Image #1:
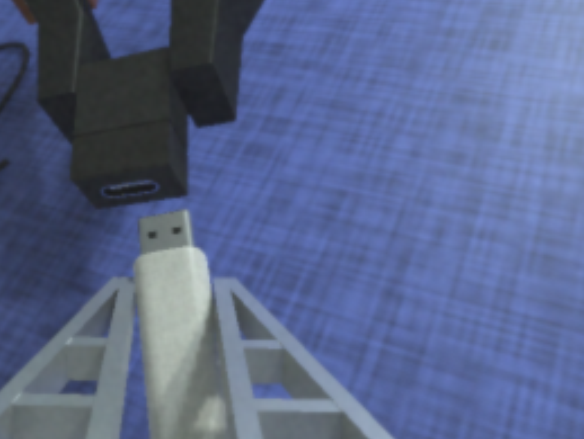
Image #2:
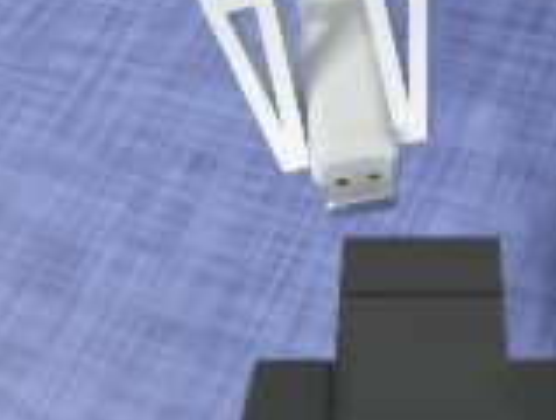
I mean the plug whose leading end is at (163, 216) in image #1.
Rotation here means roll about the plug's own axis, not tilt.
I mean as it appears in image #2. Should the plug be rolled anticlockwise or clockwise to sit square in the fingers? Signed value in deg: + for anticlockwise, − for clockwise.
11
